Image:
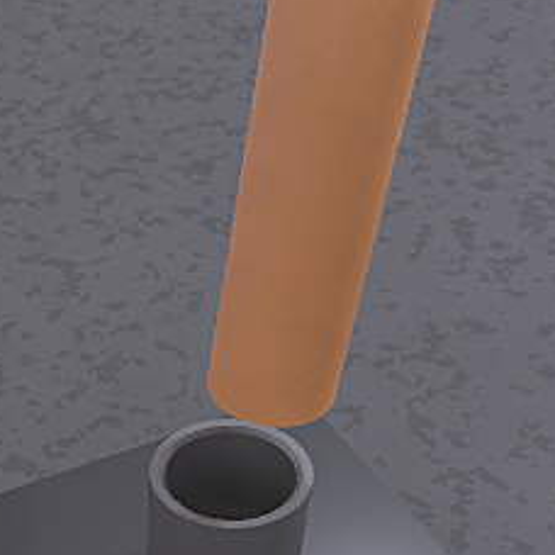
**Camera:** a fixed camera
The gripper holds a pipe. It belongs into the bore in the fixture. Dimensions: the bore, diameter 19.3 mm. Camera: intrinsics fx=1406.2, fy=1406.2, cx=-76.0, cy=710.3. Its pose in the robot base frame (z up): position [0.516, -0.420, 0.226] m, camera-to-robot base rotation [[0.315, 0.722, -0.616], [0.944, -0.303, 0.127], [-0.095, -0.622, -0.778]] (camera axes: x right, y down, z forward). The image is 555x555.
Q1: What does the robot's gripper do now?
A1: Tilt the pipe's top 4.0 deg left and 2.5 deg to the near side, pivoting on its tip. Move the pipe 4.3 mm left and 4.9 mm to the near side. Then slide it straight in.
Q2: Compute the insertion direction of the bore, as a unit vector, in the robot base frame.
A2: [0.00, 0.00, -1.00]
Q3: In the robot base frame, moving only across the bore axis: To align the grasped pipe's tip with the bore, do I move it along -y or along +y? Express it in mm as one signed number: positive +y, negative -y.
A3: -6.2
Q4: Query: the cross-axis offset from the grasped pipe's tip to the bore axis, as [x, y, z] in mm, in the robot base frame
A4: [2.0, -6.2, 0.0]
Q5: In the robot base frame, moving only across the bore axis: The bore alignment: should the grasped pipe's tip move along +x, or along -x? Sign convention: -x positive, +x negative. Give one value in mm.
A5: -2.0
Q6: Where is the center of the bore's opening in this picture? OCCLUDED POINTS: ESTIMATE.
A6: (230, 471)
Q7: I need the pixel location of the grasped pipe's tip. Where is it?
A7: (270, 387)
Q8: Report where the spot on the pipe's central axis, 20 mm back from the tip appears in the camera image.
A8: (296, 262)
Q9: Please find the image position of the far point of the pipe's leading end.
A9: (274, 350)
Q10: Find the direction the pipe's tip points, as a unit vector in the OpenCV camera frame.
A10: [0.02, 0.65, 0.76]
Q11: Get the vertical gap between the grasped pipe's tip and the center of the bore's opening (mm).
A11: 12.0 mm
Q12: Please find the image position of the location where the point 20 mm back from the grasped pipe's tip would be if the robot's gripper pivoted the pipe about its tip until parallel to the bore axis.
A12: (285, 265)
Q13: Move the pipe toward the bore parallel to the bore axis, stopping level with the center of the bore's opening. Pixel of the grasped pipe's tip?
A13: (263, 451)
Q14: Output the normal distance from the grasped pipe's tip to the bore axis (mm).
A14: 6.5 mm
